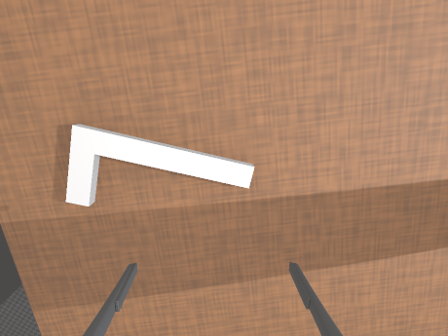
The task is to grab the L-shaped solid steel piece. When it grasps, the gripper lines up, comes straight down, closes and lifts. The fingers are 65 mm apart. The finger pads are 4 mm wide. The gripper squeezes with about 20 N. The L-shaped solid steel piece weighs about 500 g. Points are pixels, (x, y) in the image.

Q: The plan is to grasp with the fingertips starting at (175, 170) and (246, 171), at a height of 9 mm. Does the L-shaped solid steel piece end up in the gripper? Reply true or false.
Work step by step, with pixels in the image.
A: Way in: a finger hits the L-shaped solid steel piece at (174, 171).
Answer: false
